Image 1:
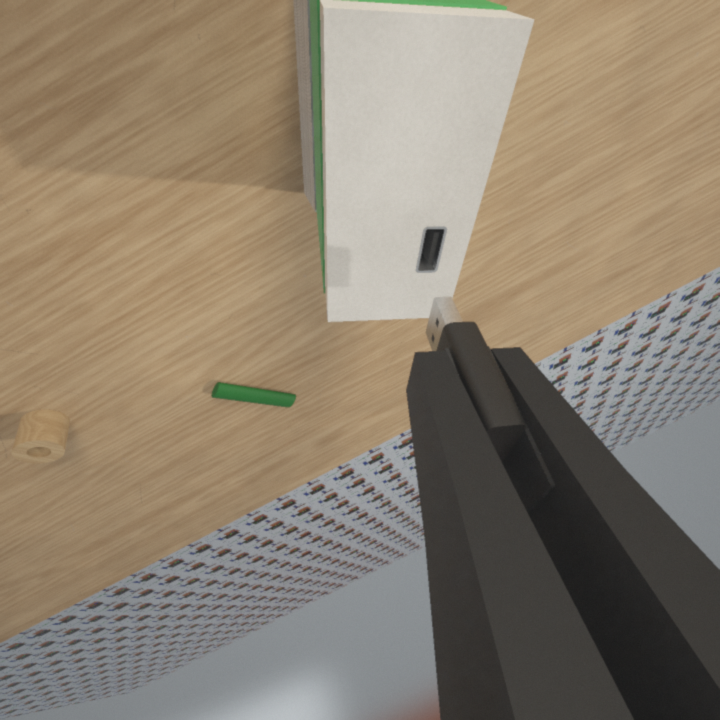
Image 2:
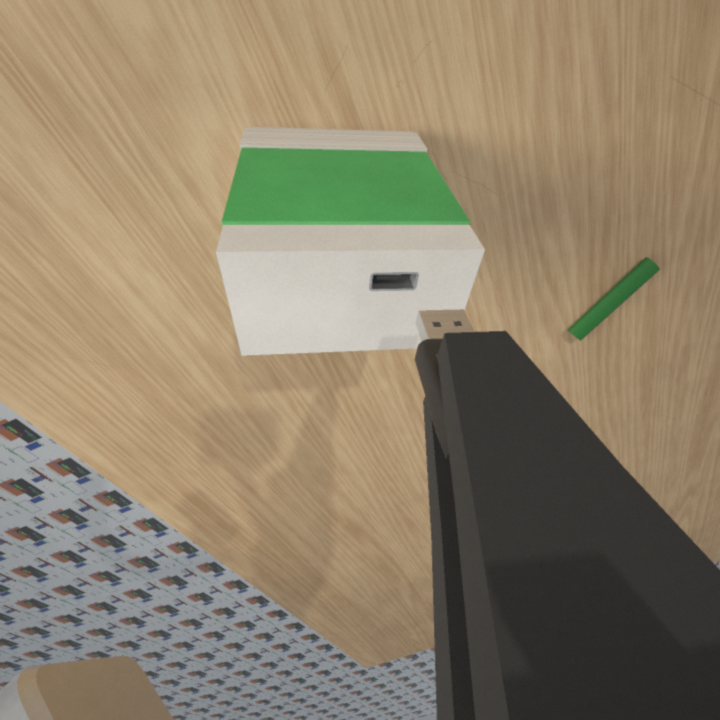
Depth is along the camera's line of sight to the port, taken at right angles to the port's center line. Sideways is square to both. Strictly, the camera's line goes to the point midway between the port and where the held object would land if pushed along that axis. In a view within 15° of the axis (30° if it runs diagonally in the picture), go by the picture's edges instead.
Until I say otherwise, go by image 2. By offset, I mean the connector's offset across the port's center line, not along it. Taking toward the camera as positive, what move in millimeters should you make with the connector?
4 mm
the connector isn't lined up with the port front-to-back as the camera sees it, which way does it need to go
forward, toward the camera
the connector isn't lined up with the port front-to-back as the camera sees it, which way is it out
back, away from the camera
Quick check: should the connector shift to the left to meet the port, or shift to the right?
It should shift to the left.
